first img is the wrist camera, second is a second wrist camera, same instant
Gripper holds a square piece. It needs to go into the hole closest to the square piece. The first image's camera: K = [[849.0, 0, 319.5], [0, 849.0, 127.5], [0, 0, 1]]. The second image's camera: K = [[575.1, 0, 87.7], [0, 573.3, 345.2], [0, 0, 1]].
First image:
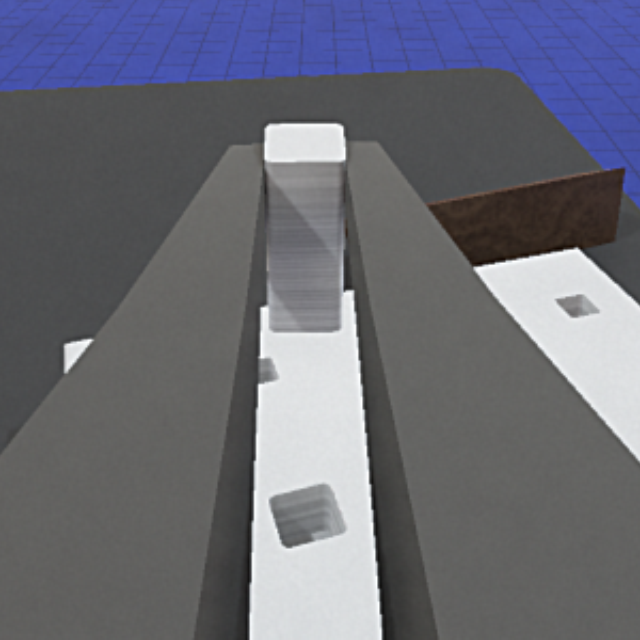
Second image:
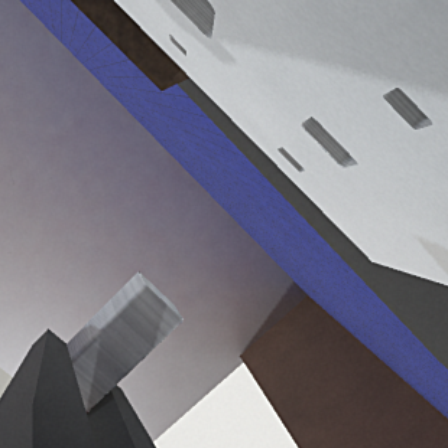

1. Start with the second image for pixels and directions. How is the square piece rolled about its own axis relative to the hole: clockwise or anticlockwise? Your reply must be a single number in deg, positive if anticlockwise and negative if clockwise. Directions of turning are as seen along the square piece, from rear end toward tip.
-15.0

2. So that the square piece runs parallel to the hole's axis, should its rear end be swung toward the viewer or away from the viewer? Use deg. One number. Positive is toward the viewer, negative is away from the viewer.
-3.5

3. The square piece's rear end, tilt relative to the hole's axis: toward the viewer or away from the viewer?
toward

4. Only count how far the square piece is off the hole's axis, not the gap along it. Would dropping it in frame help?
Yes

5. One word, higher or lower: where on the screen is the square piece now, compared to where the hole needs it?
higher

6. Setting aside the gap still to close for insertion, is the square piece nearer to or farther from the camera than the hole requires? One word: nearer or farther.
farther

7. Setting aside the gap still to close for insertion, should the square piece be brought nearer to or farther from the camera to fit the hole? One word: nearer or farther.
nearer
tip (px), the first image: (305, 308)
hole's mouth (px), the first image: (306, 513)
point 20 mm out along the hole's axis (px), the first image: (303, 412)
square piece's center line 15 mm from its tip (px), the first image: (304, 218)
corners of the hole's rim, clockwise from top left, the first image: (267, 496), (328, 481), (348, 532), (282, 549)
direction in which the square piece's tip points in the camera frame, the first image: [-0.01, 0.89, 0.46]
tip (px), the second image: (160, 295)
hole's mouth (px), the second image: (328, 143)
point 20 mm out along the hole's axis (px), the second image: (232, 236)
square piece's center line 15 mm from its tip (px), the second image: (102, 352)
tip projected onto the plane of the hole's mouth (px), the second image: (319, 139)
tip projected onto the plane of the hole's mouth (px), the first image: (310, 499)

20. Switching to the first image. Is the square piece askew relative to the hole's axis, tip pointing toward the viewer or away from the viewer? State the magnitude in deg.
3.4° away

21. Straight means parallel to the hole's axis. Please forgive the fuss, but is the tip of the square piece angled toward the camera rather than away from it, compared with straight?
No
